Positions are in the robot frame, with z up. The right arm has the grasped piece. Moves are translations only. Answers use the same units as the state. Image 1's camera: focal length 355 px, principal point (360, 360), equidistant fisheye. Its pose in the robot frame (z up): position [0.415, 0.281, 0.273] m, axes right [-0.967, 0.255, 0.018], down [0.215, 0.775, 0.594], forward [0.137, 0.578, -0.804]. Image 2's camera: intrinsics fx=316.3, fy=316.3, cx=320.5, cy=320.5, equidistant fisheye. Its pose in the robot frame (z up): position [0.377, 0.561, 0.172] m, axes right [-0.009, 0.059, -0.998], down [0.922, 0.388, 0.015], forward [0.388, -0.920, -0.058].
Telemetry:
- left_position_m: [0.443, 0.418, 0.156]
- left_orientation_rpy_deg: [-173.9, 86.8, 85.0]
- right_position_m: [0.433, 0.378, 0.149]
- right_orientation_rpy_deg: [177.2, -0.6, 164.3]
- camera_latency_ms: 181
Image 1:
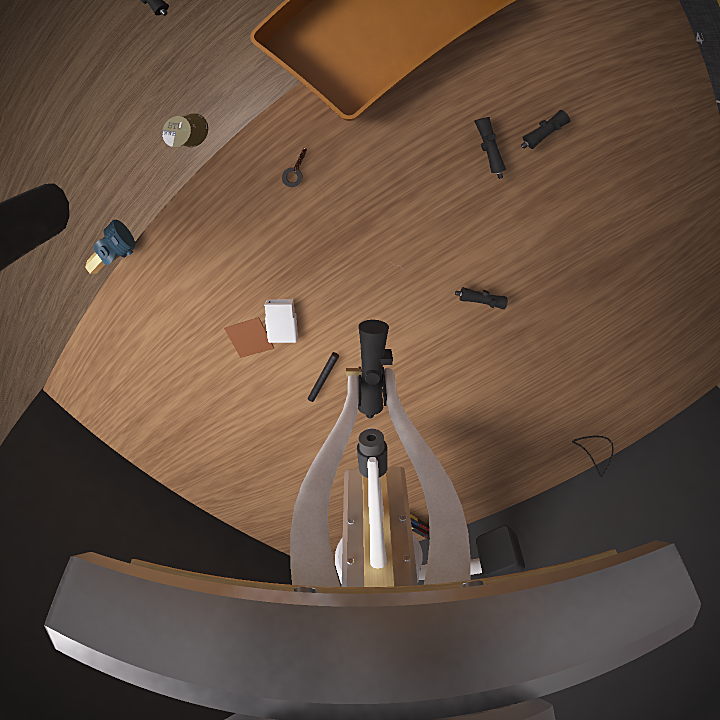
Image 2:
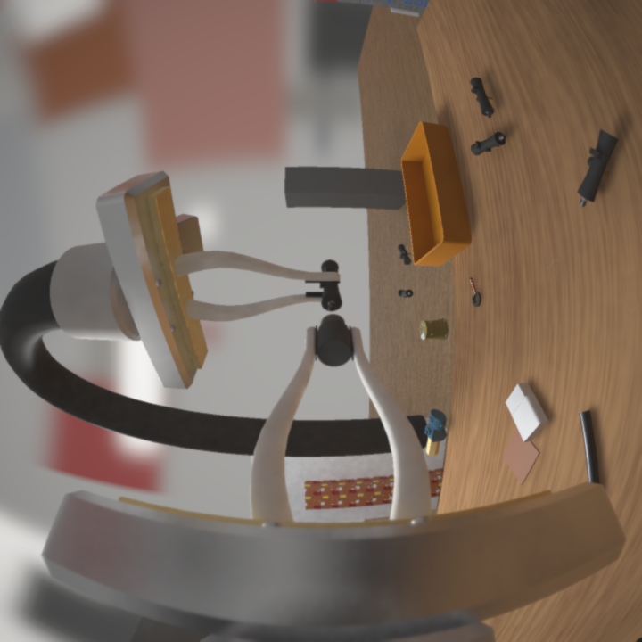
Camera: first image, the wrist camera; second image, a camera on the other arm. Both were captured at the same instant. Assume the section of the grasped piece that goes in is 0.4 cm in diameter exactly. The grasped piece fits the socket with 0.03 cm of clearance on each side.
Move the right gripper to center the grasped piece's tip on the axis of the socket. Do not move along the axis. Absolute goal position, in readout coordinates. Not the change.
[0.433, 0.378, 0.149]
